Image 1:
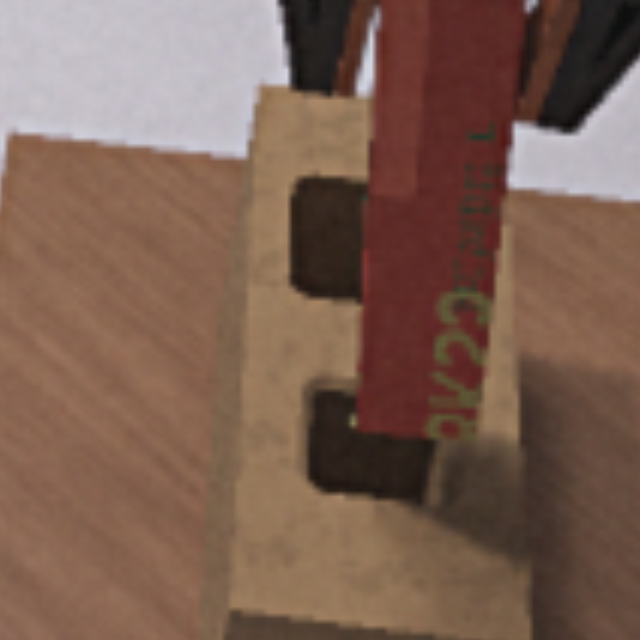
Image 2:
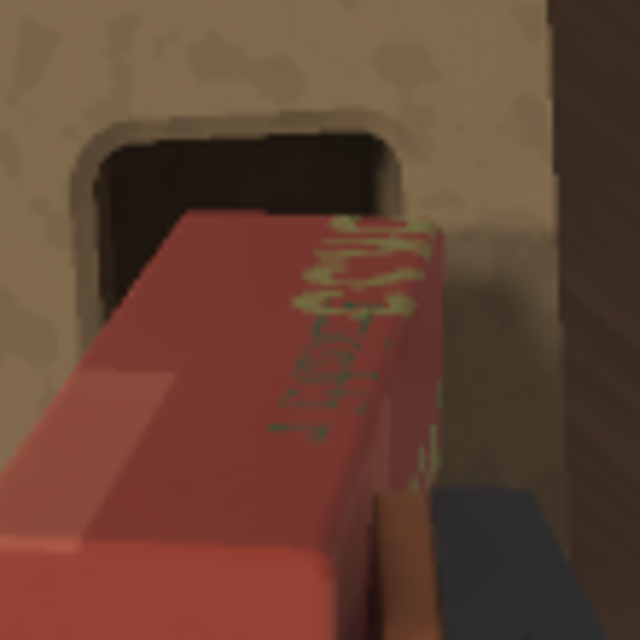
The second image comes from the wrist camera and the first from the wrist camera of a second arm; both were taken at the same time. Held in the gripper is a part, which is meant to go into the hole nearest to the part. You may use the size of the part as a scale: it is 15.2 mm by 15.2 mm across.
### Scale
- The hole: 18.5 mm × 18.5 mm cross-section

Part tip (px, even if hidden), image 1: (419, 391)
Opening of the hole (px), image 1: (381, 439)
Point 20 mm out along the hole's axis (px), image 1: (408, 331)
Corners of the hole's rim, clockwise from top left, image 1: (311, 380), (450, 396), (453, 500), (309, 483)
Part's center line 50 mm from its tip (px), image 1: (443, 106)
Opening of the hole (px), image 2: (254, 292)
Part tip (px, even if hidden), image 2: (309, 345)
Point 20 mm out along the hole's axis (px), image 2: (260, 328)
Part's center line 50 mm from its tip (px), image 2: (207, 574)
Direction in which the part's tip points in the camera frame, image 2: [0.10, -0.26, 0.96]
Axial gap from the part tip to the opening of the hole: 11.7 mm
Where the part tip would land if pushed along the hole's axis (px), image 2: (302, 324)
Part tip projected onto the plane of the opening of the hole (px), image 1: (402, 453)

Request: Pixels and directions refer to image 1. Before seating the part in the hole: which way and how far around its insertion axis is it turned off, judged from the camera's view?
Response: clockwise 4°

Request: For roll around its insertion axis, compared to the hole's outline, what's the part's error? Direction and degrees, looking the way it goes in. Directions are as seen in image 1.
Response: Clockwise 4°

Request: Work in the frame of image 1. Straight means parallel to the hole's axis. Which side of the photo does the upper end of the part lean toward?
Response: The left.

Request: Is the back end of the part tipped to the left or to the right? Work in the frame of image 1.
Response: left

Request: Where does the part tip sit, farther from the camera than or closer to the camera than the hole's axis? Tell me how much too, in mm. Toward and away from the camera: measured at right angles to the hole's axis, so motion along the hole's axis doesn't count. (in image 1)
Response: Closer, 1.5 mm

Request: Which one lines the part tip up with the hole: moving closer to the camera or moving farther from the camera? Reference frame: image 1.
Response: Farther

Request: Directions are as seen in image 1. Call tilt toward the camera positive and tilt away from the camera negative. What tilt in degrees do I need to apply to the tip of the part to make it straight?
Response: +6°

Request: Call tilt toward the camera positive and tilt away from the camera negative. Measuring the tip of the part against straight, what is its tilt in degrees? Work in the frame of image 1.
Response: -6°

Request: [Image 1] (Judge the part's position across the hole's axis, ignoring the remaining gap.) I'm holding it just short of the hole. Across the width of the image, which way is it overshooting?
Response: To the right.

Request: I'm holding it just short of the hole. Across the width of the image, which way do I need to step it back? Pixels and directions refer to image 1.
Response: To the left.

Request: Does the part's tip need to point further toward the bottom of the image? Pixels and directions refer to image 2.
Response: Yes

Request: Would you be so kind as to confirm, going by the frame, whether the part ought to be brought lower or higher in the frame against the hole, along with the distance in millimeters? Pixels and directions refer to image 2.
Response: Higher, 1.9 mm
